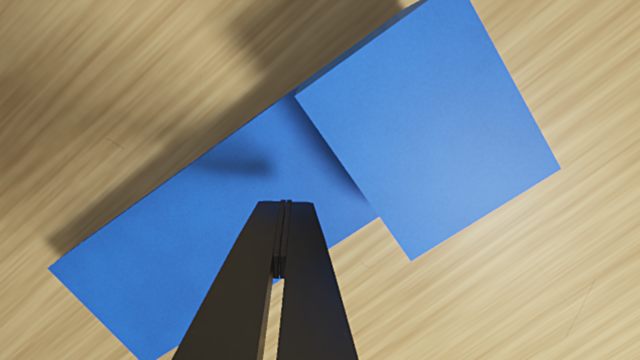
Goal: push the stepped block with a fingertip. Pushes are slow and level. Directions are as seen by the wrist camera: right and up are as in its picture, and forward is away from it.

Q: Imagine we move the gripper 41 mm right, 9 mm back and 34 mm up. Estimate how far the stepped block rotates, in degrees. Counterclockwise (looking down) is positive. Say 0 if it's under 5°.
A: 0

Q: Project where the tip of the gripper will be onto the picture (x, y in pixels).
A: (425, 91)

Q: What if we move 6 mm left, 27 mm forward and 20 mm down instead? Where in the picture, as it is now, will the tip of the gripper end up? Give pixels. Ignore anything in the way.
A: (276, 257)

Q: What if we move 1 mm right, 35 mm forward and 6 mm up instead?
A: (295, 187)

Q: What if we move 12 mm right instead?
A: (323, 210)
